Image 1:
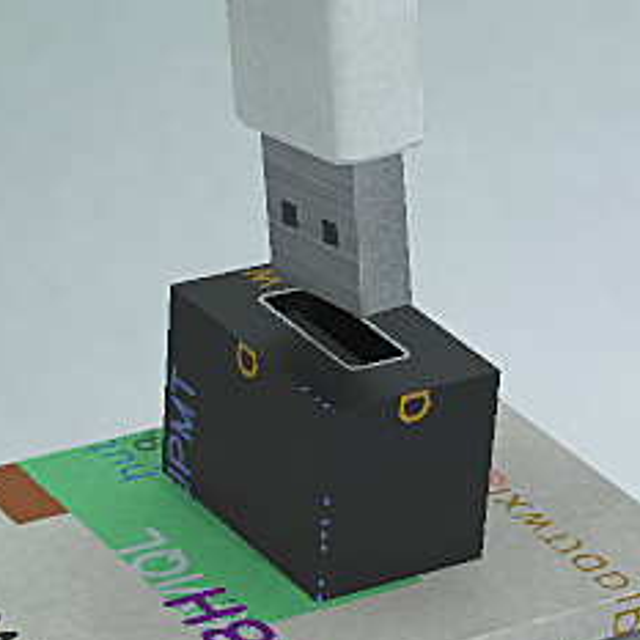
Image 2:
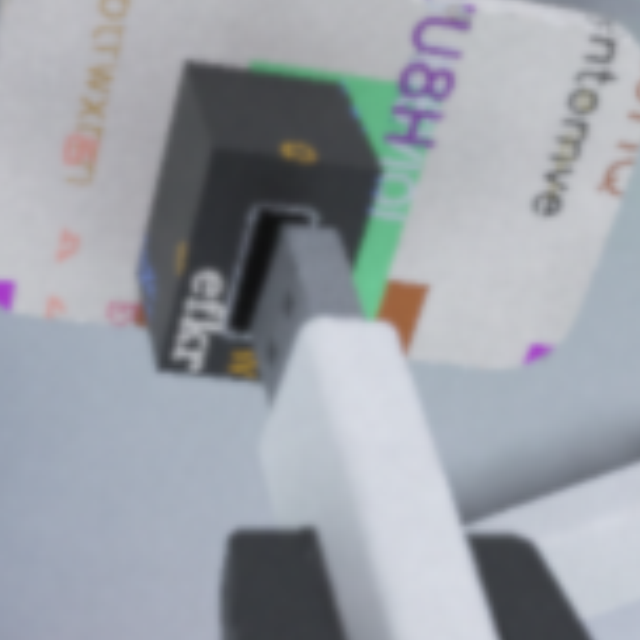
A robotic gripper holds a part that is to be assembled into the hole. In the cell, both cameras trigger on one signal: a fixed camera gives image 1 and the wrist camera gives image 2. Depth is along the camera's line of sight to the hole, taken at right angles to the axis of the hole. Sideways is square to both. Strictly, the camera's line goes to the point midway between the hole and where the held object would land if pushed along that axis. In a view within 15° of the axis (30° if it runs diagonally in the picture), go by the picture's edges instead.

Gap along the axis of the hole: 0.004 m
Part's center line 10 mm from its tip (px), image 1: x=331, y=159
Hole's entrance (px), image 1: x=333, y=326
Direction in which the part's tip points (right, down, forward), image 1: [0.06, 0.89, 0.45]
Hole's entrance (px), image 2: x=268, y=273
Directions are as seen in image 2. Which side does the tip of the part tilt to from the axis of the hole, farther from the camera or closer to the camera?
Closer
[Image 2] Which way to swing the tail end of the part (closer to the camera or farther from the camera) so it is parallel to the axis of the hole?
Closer
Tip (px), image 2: x=292, y=282
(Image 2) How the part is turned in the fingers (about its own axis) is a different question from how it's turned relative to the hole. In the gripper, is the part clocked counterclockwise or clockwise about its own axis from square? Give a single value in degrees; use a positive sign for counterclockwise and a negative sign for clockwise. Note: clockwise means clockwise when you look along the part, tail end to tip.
-6.0
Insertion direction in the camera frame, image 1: [-0.08, 0.85, 0.52]
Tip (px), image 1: x=341, y=290
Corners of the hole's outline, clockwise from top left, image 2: x=256, y=206, x=314, y=214, x=278, y=338, x=223, y=331
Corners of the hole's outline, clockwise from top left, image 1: x=260, y=298, x=315, y=286, x=408, y=355, x=351, y=369
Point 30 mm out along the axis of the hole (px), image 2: x=339, y=505
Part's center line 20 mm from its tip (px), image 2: x=346, y=464
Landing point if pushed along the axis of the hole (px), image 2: x=283, y=256
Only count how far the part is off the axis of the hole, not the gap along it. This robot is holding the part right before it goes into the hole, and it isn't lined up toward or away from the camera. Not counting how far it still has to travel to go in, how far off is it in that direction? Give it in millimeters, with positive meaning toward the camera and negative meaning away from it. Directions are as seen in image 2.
+1 mm
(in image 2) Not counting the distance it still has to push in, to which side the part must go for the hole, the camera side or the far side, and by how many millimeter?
To the far side, 1 mm.
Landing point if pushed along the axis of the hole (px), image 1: x=337, y=339
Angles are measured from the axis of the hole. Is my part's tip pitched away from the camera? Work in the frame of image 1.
No.
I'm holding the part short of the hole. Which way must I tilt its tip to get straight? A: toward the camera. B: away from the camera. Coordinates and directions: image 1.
B
